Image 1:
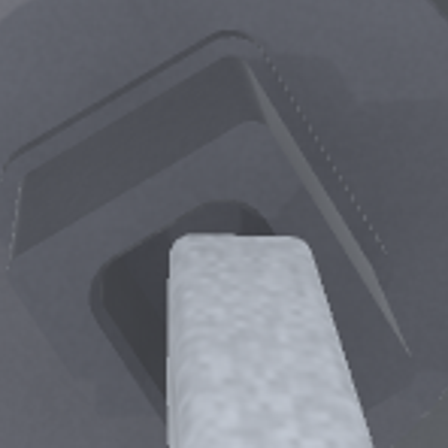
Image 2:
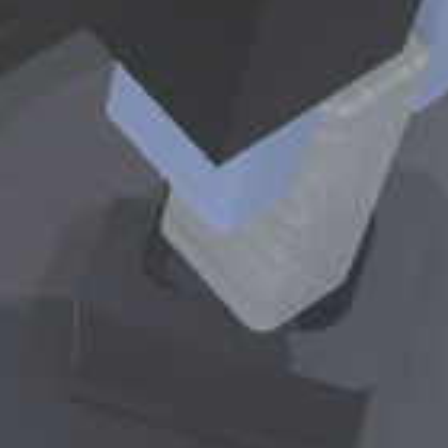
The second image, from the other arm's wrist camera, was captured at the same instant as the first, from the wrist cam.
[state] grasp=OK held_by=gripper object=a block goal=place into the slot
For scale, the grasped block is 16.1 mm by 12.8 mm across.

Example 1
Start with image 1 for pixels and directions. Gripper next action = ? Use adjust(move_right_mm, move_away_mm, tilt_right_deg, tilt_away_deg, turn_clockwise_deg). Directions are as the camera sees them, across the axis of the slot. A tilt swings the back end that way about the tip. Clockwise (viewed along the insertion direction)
adjust(-2.2, 0.7, 2, 5, -32)
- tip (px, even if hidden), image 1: [238, 319]
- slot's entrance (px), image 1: [214, 323]
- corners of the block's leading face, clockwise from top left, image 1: [177, 237], [302, 240], [299, 400], [174, 398]
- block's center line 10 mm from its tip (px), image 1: [252, 402]
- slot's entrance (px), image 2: [259, 240]
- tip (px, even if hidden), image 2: [252, 252]
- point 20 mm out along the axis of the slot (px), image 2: [276, 118]
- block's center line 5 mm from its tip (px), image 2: [261, 225]
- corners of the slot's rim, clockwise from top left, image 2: [191, 151], [375, 205], [330, 332], [141, 276]
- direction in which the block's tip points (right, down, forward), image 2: [-0.11, 0.49, 0.87]
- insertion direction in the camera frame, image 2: [-0.02, 0.52, 0.85]
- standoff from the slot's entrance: 1 mm
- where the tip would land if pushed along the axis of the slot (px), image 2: [252, 258]
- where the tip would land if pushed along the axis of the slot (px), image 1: [236, 311]
